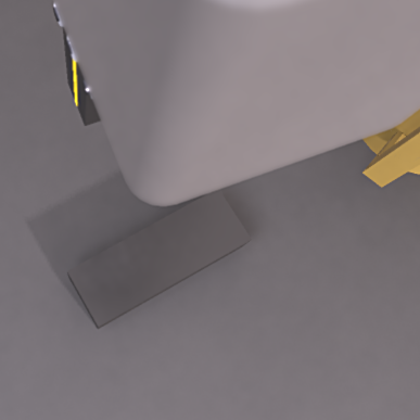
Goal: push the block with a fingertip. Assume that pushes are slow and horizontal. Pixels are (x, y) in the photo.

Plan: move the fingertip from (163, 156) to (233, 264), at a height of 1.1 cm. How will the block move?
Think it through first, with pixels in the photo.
In the photo, it goes mostly down.
The center of mass is at (157, 258).
The push's line passes right of the center of mass.
Pushing down, right of the center of mass, turns it clockwise.
Answer: It slides, and turns clockwise by about 50° (seen from above).
